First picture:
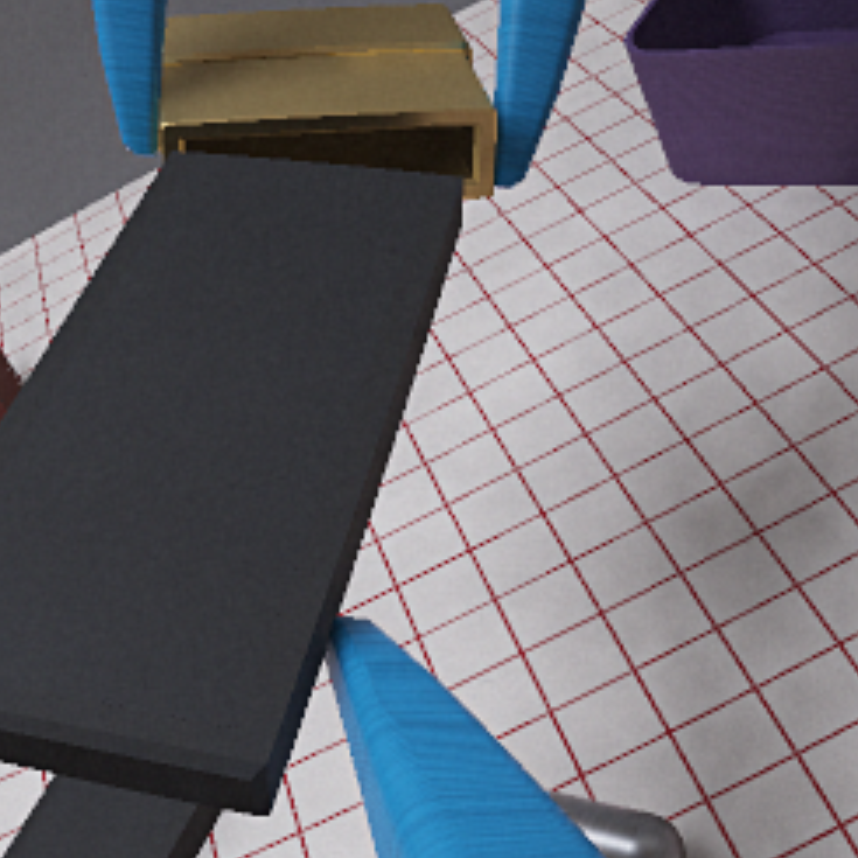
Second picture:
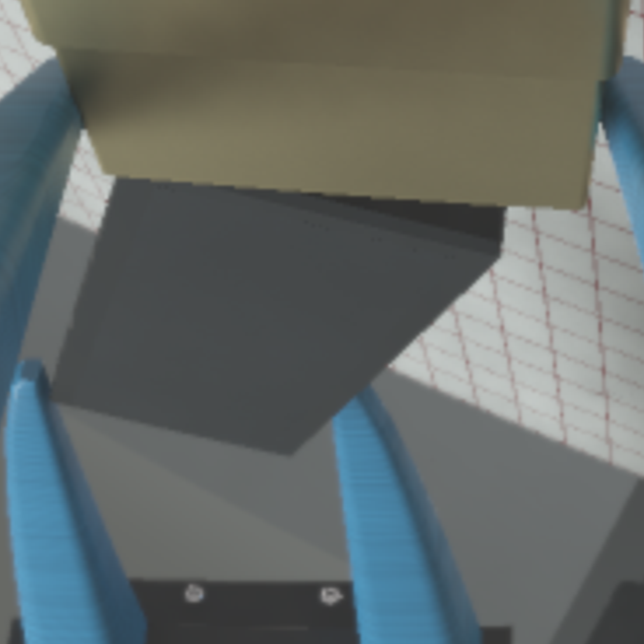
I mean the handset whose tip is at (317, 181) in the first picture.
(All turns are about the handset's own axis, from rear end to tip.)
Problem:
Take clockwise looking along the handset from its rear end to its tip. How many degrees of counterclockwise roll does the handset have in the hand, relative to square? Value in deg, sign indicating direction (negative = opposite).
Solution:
8
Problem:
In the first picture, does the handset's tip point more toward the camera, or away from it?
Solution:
away
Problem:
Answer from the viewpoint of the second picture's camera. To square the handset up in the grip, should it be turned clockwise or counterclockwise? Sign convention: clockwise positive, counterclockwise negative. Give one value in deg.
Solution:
-8
